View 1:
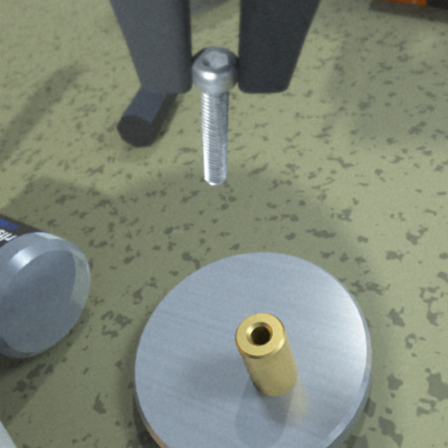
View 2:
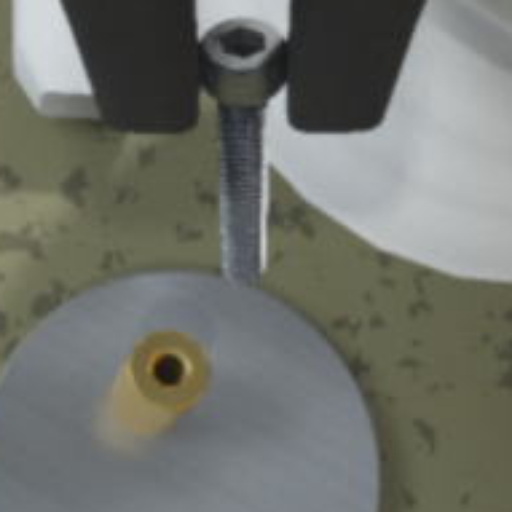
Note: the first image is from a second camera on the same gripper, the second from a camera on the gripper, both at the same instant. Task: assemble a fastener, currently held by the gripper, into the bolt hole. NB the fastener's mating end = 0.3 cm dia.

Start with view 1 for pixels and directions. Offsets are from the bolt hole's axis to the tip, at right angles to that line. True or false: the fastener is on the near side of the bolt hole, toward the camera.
False

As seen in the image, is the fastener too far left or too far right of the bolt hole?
Too far right

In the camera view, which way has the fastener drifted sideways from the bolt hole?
To the right

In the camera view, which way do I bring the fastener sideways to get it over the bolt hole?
To the left

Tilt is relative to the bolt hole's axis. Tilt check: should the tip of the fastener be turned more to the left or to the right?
right

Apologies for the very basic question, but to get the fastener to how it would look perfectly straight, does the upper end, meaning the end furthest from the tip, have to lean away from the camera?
Yes

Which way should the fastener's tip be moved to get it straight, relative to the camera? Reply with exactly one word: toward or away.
toward
